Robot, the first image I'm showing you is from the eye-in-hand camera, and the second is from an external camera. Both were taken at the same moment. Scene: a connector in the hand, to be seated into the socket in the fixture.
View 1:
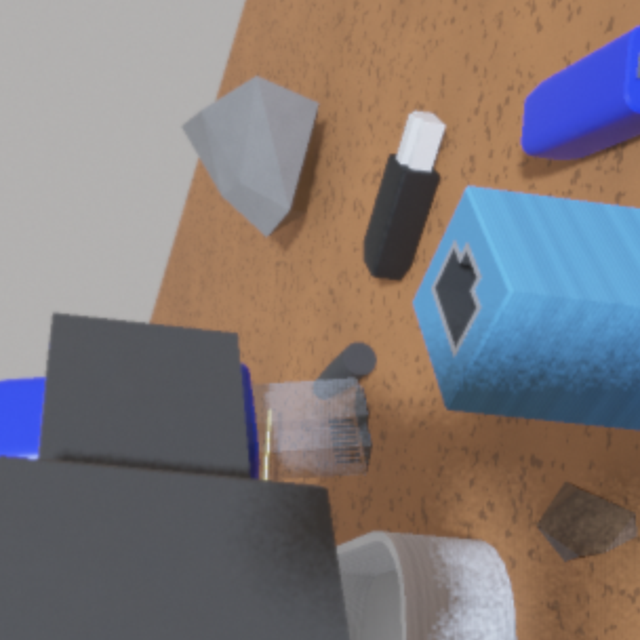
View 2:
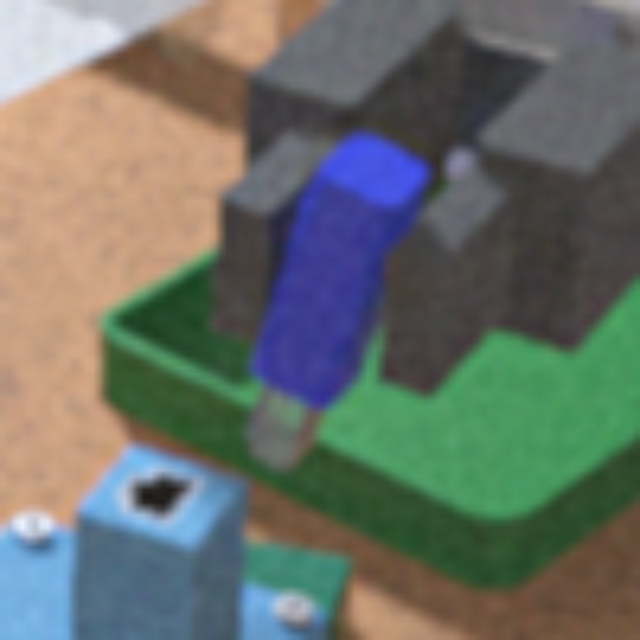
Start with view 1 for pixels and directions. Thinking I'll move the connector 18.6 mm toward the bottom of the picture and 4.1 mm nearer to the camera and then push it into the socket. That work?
No. That move goes the wrong way. Tilt the connector's back end 10° toward the top of the picture and 9° nearer to the camera, pivoting on its tip. Turn it 4° anticlockwise, as seen from its back end. Move the connector 18.6 mm toward the top of the picture and 4.1 mm nearer to the camera. Then push it straight in.
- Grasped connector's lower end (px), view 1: (362, 425)
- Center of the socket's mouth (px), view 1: (454, 297)
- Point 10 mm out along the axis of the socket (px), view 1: (382, 288)
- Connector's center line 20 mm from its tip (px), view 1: (217, 434)
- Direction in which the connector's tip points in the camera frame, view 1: [1.00, -0.07, -0.05]
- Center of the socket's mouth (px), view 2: (161, 495)
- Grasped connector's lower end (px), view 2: (282, 446)
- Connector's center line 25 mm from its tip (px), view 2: (323, 323)
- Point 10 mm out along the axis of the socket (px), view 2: (163, 442)
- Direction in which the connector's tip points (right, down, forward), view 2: [-0.21, 0.86, 0.46]
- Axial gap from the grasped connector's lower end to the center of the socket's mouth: 9.1 mm
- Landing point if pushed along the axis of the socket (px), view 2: (279, 494)
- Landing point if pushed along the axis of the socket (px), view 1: (426, 431)
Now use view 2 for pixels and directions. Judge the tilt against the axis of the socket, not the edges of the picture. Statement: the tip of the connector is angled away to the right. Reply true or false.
false
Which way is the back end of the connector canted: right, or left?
It's canted right.
